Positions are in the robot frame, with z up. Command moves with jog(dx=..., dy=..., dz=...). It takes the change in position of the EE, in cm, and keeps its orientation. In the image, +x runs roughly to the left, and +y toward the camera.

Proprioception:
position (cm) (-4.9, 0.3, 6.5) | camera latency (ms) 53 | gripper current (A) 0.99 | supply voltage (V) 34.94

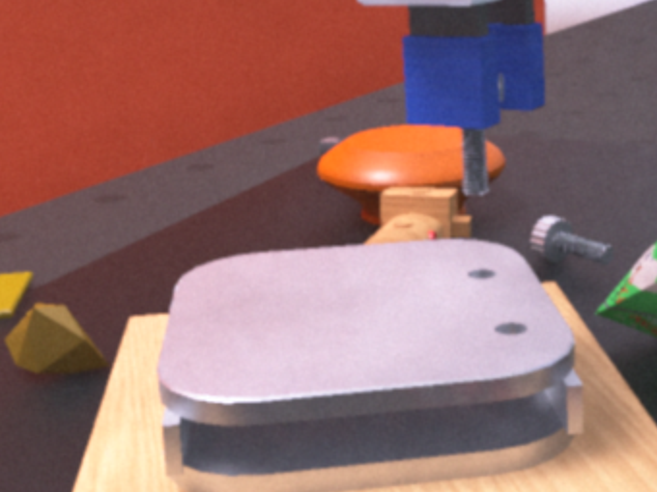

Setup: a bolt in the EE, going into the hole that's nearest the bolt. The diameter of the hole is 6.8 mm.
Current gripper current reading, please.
0.99 A
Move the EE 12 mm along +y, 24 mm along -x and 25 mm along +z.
jog(dx=-2.4, dy=1.2, dz=2.5)
